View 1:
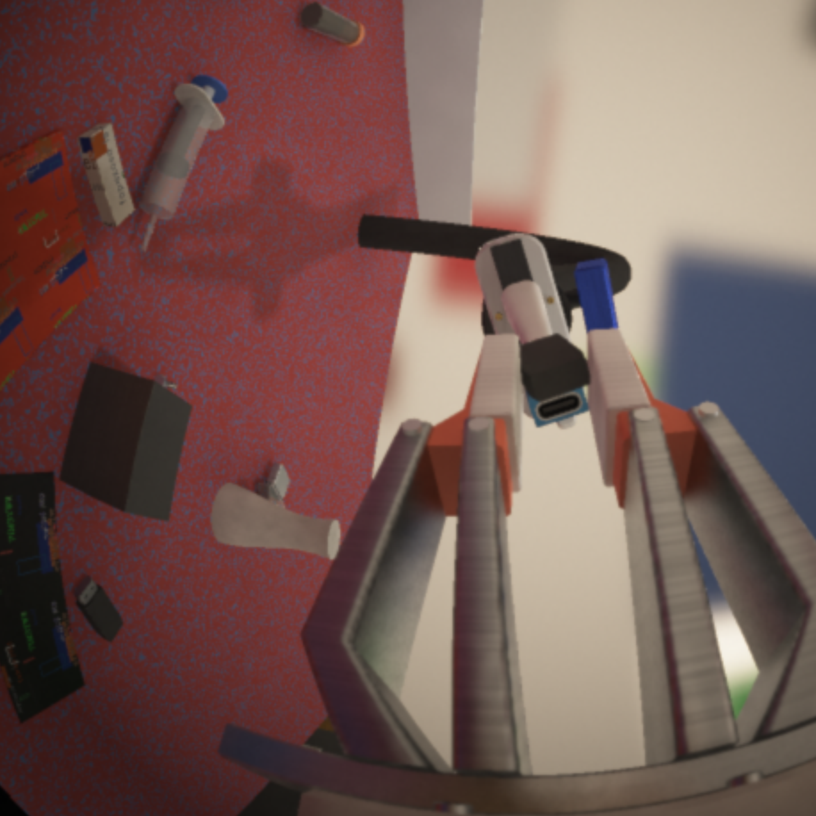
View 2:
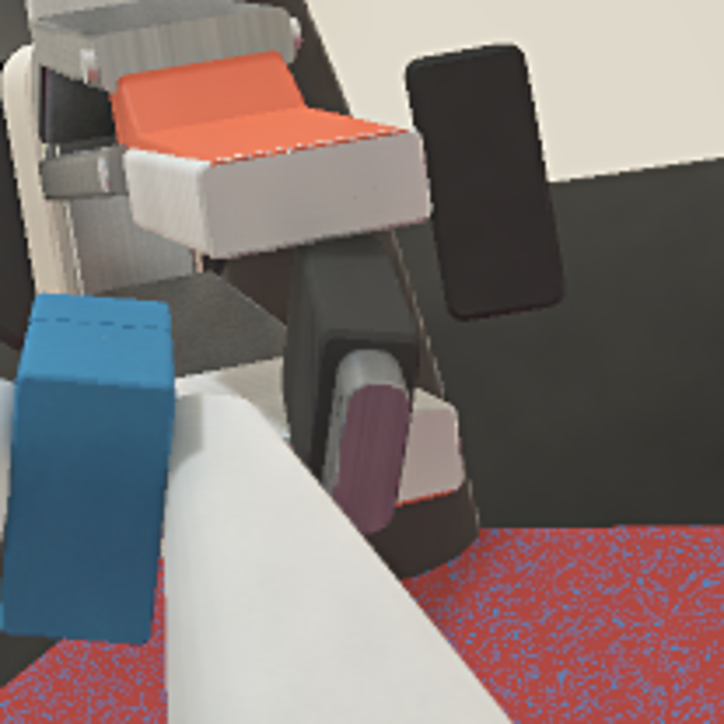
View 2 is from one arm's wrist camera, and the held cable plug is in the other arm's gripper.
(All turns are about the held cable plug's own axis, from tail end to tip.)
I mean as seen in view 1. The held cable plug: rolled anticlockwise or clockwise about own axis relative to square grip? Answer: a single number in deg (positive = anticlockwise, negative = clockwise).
13
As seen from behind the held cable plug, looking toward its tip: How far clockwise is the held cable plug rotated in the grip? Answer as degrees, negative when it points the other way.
-13
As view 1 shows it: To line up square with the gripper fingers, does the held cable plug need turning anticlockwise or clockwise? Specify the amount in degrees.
13° clockwise
